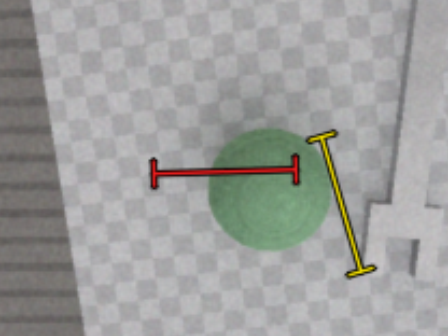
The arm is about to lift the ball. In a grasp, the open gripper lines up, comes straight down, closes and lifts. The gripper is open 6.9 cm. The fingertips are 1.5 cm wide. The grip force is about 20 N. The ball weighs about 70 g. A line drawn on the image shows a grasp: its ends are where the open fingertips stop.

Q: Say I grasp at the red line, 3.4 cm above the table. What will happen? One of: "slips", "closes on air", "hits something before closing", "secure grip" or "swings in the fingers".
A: hits something before closing
